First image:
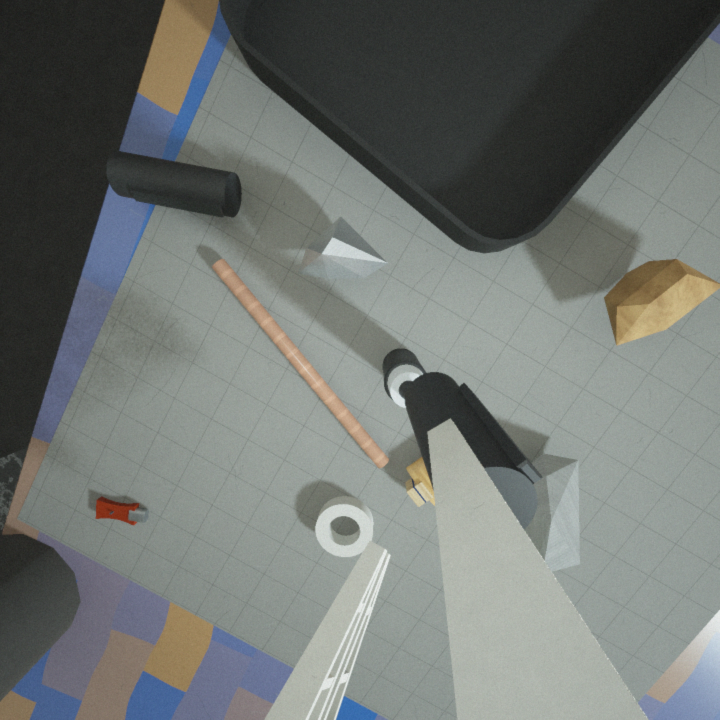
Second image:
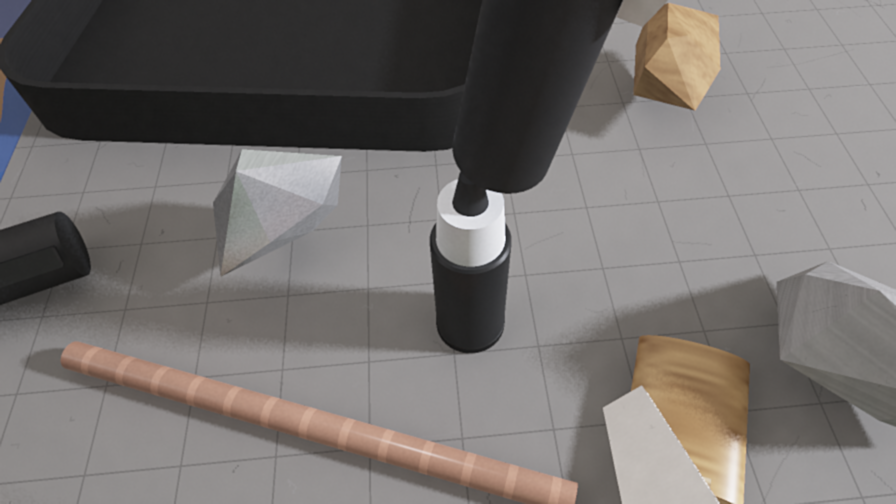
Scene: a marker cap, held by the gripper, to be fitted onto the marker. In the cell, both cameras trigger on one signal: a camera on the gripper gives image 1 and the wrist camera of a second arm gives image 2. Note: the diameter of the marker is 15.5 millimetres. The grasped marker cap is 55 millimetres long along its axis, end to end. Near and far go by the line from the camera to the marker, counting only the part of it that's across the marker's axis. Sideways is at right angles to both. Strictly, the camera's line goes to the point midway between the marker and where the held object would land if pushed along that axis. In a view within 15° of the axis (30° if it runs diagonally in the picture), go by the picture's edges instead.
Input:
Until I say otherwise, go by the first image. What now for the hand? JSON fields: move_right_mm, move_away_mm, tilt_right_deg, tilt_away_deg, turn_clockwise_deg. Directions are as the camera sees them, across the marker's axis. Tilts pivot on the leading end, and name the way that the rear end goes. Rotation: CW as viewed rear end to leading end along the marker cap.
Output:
{"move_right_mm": -6.6, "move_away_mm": -3.3, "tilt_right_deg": 0, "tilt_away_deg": -10, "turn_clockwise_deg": 0}
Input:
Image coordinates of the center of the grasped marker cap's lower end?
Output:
[432, 398]
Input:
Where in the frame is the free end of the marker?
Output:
[410, 395]
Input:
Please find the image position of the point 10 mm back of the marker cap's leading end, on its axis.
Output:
[438, 410]
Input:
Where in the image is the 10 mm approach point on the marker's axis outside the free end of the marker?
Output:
[413, 403]
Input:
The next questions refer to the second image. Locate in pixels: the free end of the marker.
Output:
[470, 175]
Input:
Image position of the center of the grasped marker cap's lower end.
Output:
[501, 153]
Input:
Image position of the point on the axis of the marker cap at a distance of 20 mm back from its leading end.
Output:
[524, 80]
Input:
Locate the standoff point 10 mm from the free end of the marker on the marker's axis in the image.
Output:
[470, 139]
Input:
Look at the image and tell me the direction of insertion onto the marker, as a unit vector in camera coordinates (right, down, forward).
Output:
[0.01, 0.57, 0.82]
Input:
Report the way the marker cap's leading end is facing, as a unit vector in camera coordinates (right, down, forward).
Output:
[-0.15, 0.49, 0.86]
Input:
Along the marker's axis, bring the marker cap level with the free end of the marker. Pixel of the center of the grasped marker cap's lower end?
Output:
[500, 160]
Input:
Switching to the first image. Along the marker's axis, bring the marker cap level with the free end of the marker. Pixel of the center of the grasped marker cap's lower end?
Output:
[431, 396]
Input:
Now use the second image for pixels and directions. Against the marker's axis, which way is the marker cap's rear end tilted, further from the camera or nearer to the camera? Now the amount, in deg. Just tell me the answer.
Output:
5° nearer
